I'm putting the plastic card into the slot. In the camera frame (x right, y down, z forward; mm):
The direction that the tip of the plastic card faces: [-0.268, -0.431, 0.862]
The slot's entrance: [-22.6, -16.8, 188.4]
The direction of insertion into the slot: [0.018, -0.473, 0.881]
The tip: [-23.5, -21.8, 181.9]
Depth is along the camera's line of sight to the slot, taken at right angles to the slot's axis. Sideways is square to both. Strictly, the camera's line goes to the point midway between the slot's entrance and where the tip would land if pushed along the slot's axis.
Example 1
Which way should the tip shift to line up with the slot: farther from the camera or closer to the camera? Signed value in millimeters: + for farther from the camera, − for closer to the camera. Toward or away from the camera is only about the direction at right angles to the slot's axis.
7

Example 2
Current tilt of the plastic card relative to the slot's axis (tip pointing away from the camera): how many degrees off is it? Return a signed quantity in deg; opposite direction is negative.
7

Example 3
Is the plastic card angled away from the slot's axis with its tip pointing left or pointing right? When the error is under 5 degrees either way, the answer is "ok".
left

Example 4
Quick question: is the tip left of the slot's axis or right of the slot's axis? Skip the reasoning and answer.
left
